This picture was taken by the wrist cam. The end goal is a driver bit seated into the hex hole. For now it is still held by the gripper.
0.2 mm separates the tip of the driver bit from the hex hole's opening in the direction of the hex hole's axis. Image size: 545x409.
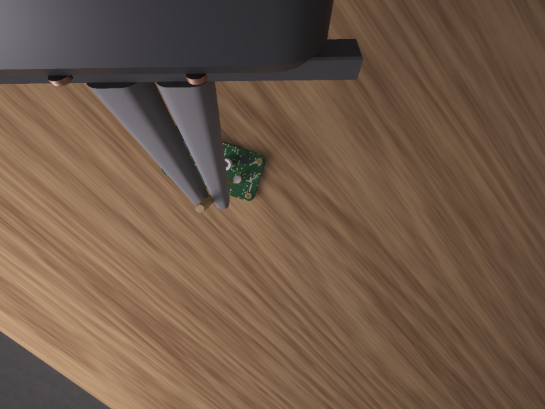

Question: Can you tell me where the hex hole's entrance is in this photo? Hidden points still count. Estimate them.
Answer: x=225, y=164

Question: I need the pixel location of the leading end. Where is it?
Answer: x=231, y=181

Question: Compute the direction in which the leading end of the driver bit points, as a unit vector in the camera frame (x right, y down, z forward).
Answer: [0.00, -0.26, 0.97]

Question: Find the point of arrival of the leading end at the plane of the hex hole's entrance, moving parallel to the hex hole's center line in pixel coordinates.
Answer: x=231, y=181

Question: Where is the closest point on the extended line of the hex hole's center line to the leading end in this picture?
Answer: x=225, y=164

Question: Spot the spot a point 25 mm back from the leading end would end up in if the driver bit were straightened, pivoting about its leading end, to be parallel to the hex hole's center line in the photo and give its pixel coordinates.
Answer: x=224, y=187

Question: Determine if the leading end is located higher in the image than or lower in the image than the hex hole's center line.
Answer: Lower

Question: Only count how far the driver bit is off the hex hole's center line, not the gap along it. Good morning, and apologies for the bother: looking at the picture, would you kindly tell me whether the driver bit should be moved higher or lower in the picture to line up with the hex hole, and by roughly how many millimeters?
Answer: Higher, by 13.5 mm

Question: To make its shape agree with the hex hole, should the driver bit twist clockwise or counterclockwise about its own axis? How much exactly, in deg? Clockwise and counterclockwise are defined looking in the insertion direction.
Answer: Unclear from this view: probably between 37° clockwise and 3° counterclockwise. A closer look or another angle would help.

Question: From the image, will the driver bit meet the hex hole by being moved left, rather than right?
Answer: Yes
